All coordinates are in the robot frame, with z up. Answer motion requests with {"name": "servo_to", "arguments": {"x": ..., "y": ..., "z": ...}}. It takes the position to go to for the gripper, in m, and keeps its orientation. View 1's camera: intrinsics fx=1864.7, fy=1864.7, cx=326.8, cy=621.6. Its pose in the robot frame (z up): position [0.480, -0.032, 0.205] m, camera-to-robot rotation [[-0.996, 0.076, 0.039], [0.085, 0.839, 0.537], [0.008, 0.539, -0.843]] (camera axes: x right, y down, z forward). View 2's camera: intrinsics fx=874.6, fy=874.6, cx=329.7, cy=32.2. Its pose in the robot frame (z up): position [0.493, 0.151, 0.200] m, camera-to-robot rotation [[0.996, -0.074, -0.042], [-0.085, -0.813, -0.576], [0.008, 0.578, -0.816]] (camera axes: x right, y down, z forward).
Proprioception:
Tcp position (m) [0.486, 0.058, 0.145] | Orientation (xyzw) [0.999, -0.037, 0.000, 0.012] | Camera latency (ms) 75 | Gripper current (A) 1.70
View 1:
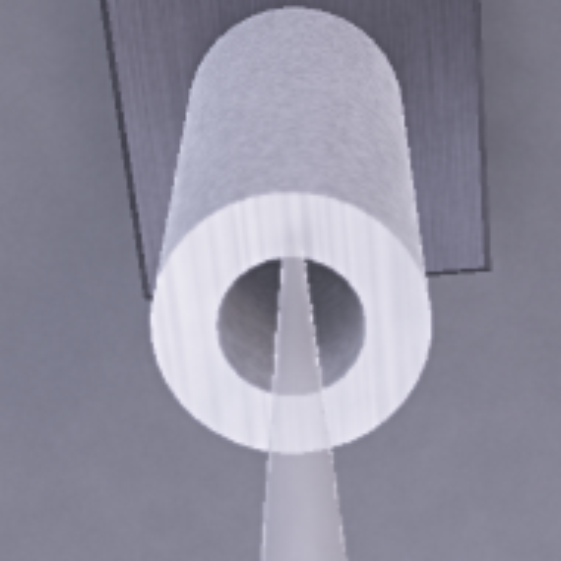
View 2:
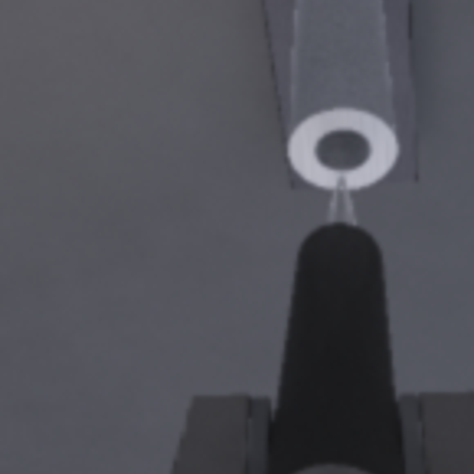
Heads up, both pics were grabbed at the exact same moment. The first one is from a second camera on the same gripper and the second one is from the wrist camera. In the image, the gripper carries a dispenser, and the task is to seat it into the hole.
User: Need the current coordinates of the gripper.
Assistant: [0.486, 0.058, 0.145]

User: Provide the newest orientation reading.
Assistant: [0.999, -0.037, 0.000, 0.012]

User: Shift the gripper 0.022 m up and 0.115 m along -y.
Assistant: {"name": "servo_to", "arguments": {"x": 0.486, "y": -0.057, "z": 0.167}}
